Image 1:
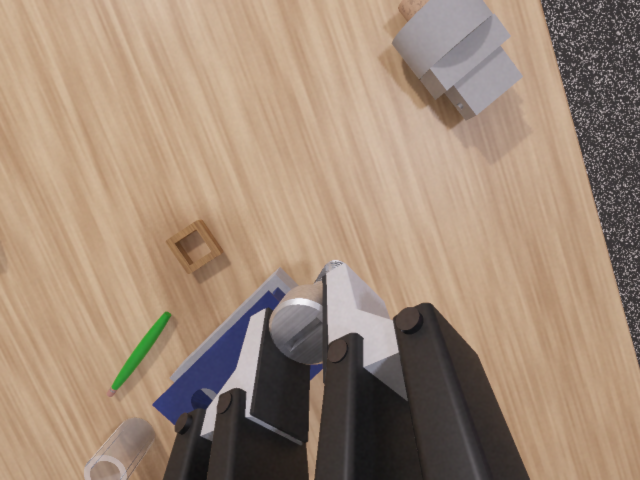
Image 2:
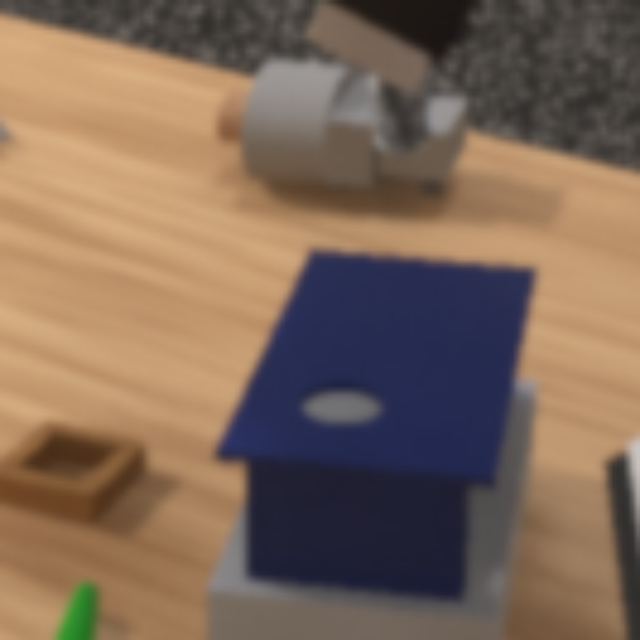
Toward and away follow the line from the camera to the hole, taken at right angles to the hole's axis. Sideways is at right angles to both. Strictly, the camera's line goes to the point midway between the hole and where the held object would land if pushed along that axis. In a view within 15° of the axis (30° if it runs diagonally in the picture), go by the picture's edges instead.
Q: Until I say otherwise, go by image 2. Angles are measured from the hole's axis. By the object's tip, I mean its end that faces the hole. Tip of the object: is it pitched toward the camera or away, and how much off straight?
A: Away, 18.0°
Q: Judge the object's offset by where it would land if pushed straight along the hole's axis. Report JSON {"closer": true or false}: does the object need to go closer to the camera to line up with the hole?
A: {"closer": true}
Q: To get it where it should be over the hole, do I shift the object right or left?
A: left
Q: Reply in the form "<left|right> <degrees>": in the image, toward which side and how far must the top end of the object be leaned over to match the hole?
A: right 4.9
